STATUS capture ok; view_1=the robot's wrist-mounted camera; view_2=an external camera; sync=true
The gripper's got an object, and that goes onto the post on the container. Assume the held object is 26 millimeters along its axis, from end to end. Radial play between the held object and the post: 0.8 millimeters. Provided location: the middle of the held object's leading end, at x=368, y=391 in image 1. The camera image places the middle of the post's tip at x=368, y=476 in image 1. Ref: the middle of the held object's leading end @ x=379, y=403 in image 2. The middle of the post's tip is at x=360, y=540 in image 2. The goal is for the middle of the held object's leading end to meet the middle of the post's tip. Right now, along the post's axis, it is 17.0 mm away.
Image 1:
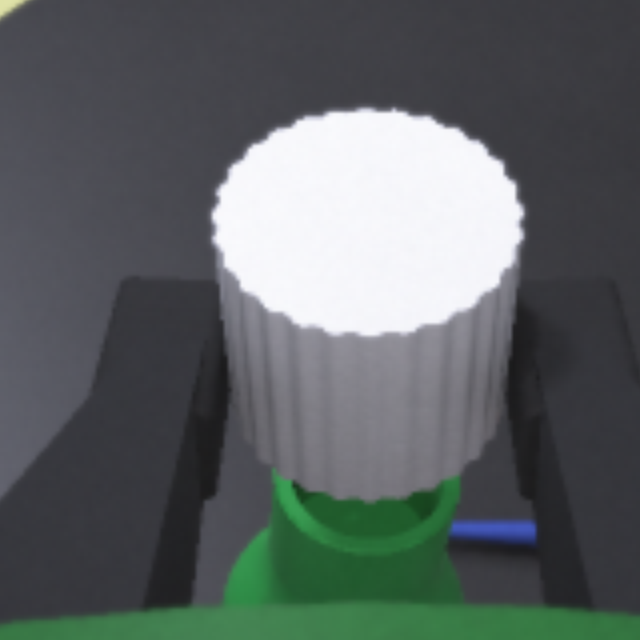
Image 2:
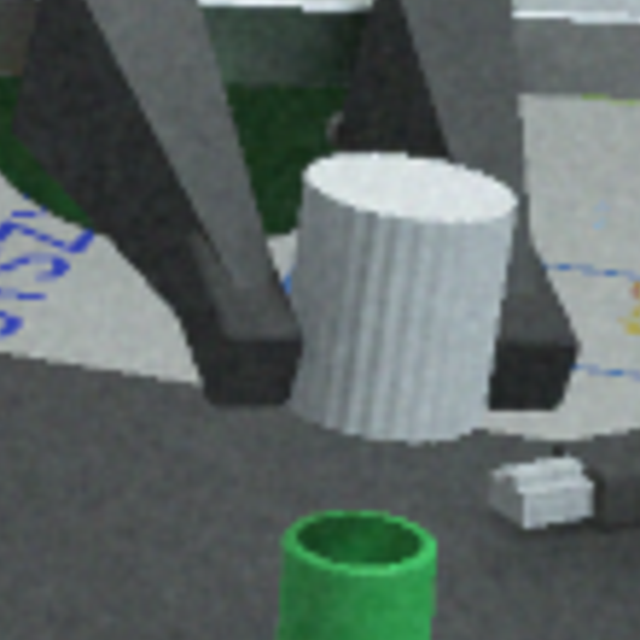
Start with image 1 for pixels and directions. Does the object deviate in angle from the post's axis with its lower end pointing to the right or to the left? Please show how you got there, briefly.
Lower end at x=368, y=391
20 mm back along its center line: x=368, y=263
If it were straight, that would be at x=388, y=262
The difference has a component of 19.6 px to the left
At about 12.25 px/mm, that's 19.6 / 12.25 = 1.6 mm
Its rear end leans asin(1.6 / 20) = 5° that way, so its lower end points to the right
Answer: right
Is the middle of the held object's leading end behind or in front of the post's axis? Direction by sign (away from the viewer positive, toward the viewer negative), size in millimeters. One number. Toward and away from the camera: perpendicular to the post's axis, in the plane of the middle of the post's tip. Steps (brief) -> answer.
Image 1: lower end at x=368, y=391, post at x=368, y=476
Image 2: lower end at x=379, y=403, post at x=360, y=540
Let g be the gap along the axis, d the offset away from image 1's camera, and s the offset to the right in image 1
s ≈ -1.3 mm
In image 1 it looks 8.1 mm out along the axis: 0.51 g + 0.86 d + 0.01 s = 8.1
In image 2 it looks 16.0 mm out along the axis: 0.92 g - 0.39 d - 0.09 s = 16.0
Solving: g = 17.0 mm, d = -0.6 mm
Answer: -0.6
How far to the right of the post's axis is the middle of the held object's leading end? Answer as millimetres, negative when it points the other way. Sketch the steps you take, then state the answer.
Lower end at x=368, y=391, post at x=368, y=476
Gap along the axis ≈ 17.0 mm
Pushed straight on, it lands at x=353, y=480
Its miss has a component of 13.8 px to the left
Scale that way ≈ 10.25 px/mm
Offset = 13.8 / 10.25 = 1.3 mm
Answer: -1.3
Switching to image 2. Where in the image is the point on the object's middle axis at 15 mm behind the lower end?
x=397, y=282
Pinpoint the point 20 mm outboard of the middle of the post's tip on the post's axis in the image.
x=370, y=382
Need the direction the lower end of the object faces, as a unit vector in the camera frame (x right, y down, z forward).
[-0.12, 0.93, 0.36]
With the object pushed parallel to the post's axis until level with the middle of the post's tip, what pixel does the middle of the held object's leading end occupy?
x=370, y=537
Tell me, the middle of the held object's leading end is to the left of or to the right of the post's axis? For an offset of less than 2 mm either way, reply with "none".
none
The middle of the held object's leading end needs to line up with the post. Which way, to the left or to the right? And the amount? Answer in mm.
1.2 mm left
